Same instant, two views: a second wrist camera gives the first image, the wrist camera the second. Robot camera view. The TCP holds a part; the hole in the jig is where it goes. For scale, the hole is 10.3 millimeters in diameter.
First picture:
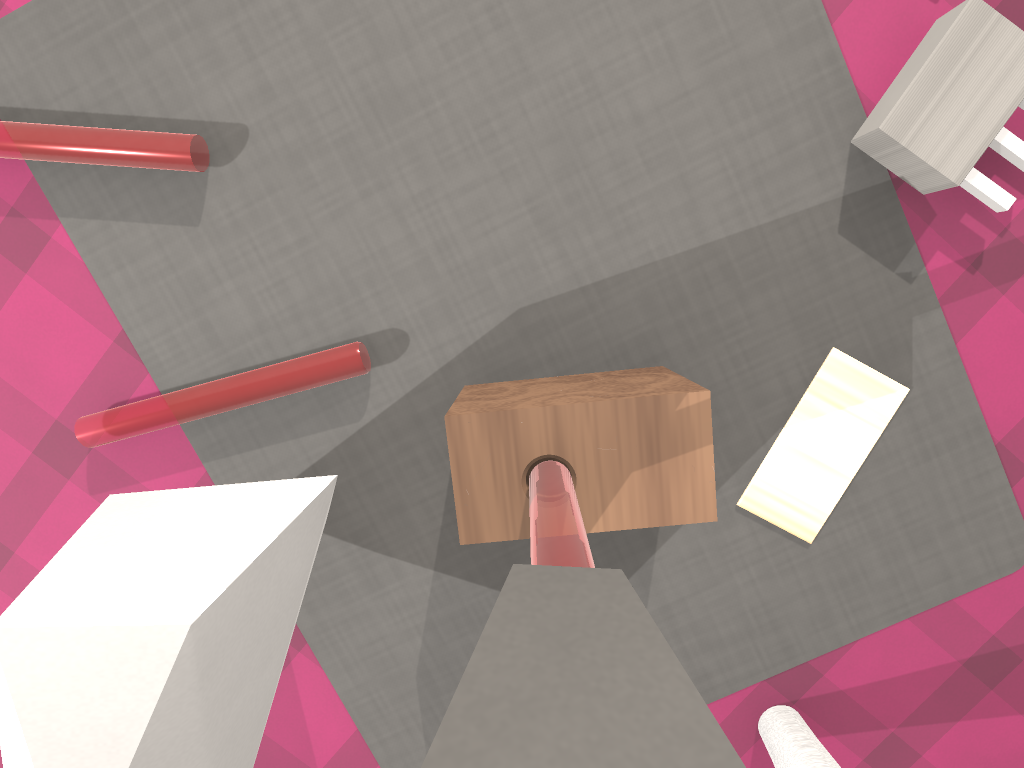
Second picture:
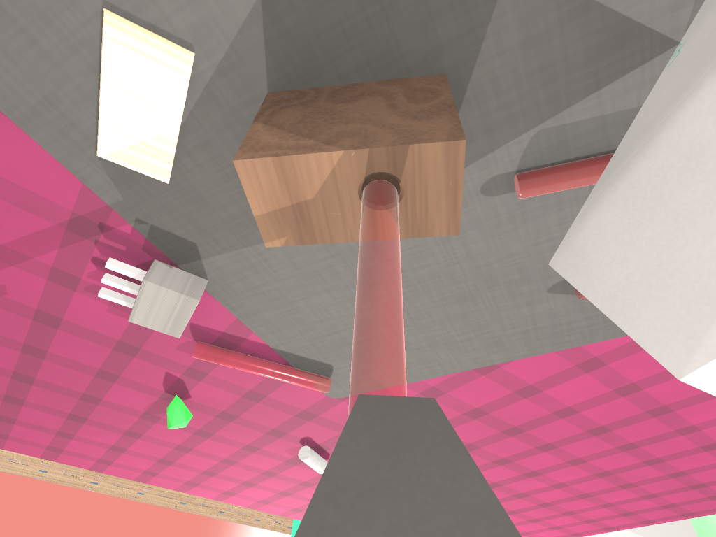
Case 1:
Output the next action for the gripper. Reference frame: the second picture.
It's lined up and straight, so push it straight in.
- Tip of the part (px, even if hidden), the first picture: [550, 480]
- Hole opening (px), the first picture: [549, 481]
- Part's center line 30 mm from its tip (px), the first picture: [558, 535]
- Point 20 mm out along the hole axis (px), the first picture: [553, 515]
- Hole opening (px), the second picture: [380, 191]
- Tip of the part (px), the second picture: [380, 193]
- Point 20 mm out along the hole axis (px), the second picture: [380, 242]
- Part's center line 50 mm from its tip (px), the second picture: [378, 357]
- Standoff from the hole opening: 0 mm
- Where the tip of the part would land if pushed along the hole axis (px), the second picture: [380, 193]
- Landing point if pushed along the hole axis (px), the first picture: [550, 479]
